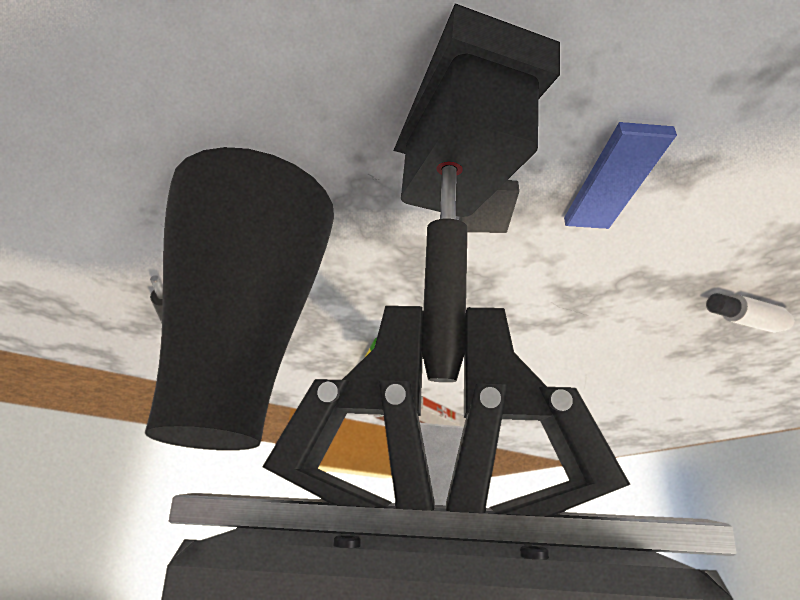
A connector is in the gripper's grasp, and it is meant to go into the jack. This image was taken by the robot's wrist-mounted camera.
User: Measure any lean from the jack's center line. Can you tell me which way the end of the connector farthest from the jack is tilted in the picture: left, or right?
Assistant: Right

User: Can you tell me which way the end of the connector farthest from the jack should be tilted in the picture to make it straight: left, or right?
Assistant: Left

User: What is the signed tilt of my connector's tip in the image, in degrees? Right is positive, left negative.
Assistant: -2°

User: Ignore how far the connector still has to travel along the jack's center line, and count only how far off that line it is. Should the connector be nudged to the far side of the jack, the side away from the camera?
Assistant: Yes

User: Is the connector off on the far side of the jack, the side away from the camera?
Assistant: No
